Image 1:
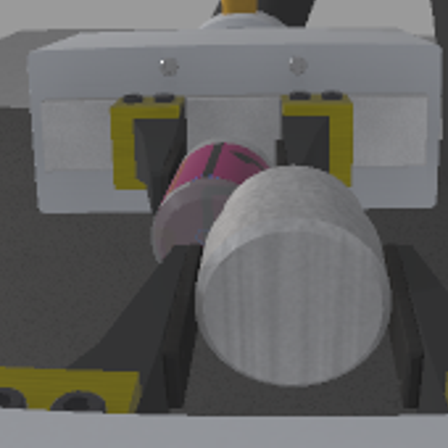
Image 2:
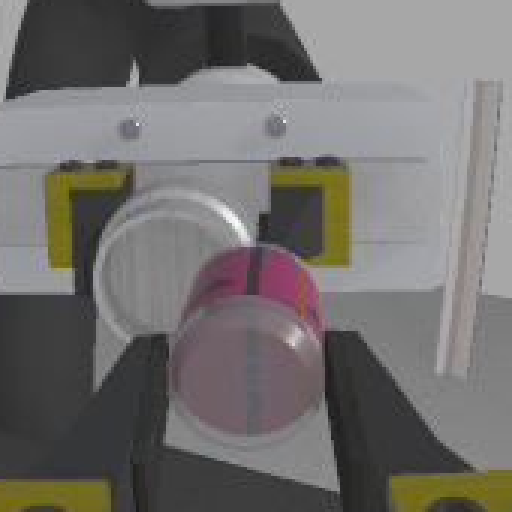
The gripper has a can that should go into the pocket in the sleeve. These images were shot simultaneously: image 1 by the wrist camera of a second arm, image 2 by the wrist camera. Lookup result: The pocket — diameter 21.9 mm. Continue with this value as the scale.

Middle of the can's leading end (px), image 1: (209, 245)
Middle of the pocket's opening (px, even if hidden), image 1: (293, 235)
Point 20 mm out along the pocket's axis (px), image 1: (293, 187)
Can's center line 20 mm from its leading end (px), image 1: (222, 203)
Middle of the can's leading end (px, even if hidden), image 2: (255, 299)
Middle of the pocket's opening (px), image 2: (168, 284)
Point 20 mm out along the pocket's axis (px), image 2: (151, 325)
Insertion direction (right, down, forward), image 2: [0.07, -0.26, 0.96]
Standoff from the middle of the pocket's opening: 0.8 mm
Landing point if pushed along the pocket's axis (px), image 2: (255, 298)
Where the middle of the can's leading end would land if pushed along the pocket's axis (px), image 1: (209, 247)

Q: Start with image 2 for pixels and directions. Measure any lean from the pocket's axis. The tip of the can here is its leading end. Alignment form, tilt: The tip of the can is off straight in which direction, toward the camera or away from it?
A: The tip is off straight by 4° toward the camera.

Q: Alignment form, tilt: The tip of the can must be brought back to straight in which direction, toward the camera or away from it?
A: The tip must be brought back 4° away from the camera.

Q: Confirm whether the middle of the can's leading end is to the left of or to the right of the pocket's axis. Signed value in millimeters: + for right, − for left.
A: 13.9

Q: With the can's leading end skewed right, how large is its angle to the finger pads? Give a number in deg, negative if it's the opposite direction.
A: 4

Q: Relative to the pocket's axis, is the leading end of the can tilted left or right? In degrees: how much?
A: 0 deg

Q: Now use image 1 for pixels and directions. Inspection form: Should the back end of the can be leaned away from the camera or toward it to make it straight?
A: The back end should be leaned 3° toward the camera.

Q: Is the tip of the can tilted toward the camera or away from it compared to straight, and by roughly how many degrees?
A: Toward the camera, 3°
